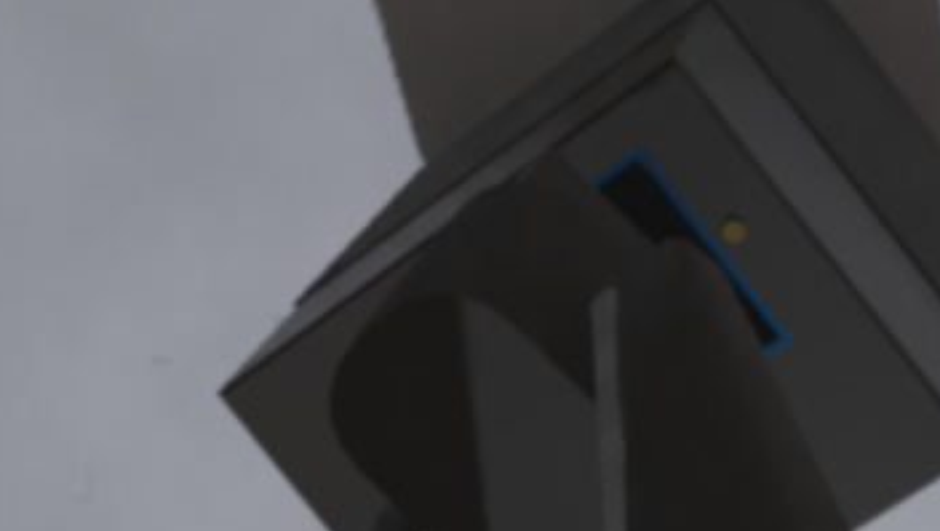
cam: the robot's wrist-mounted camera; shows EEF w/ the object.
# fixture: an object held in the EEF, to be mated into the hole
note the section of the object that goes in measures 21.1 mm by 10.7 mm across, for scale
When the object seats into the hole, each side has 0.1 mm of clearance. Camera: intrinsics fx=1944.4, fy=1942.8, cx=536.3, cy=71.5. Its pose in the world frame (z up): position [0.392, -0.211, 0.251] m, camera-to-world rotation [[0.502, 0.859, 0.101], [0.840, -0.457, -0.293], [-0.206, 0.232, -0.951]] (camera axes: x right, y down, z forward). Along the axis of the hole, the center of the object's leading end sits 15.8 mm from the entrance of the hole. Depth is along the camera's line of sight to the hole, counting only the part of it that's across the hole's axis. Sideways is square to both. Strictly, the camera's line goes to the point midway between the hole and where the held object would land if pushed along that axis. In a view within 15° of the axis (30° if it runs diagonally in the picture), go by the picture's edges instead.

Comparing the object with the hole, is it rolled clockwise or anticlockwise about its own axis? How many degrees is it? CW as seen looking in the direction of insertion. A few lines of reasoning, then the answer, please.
Across its tip, its midline runs from (507, 185) to (685, 358)
Matched to the hole, that would run from (519, 174) to (672, 369)
So it's rolled about 8° anticlockwise
Answer: 8° anticlockwise
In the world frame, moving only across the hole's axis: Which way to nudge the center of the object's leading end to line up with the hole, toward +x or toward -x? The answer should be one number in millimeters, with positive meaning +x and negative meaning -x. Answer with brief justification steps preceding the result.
Move to the right ≈ 5.6 mm, along [0.81, 0.58, 0.00]
Move away from the viewer ≈ 4.1 mm, along [0.58, -0.81, 0.00]
x: 5.6 × 0.81 + 4.1 × 0.58 = 6.9 mm
Answer: 6.9
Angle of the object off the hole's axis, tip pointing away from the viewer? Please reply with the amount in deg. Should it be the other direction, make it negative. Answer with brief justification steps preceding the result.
Tip at (596, 272)
30 mm back along its center line: (533, 402)
If it were straight, that would be at (520, 413)
The difference has a component of 15.2 px toward the viewer
At about 12.96 px/mm, that's 15.2 / 12.96 = 1.2 mm
Its rear end leans asin(1.2 / 30) = 2° that way, so its tip points away from the viewer
Answer: 2
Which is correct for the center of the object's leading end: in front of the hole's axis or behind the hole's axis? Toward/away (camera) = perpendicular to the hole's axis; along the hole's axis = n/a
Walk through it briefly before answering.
Tip at (596, 272), hole at (663, 279)
Gap along the axis ≈ 15.8 mm
Pushed straight in, it lands at (626, 215)
Its miss has a component of 41.0 px toward the viewer
Scale that way ≈ 10.11 px/mm
Offset = 41.0 / 10.11 = 4.1 mm
Answer: In front
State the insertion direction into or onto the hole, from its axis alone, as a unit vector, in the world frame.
[0.00, 0.00, -1.00]
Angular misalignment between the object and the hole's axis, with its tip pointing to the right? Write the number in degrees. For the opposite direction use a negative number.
-1
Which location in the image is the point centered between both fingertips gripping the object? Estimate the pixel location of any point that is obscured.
(545, 394)
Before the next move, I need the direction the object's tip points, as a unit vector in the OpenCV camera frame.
[0.18, -0.20, 0.96]
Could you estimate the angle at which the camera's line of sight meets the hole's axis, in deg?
21
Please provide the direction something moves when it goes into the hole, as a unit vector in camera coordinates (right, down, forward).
[0.21, -0.23, 0.95]
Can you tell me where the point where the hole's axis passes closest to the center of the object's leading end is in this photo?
(637, 341)
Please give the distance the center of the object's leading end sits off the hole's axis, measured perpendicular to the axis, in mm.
6.9
